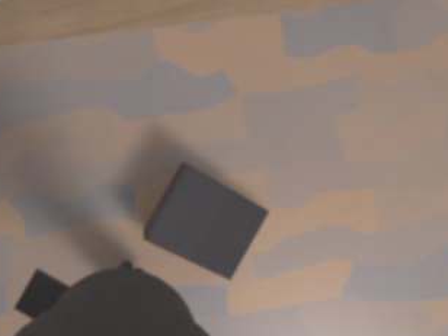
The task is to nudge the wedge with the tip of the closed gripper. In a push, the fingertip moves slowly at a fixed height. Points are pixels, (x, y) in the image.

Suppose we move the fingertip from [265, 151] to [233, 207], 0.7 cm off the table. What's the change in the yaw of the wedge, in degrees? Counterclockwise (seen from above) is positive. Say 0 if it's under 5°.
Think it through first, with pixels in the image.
In the image, it goes mostly down.
The center of mass is at [195, 215].
The push's line passes right of the center of mass.
Pushing down, right of the center of mass, turns it clockwise.
Answer: -19
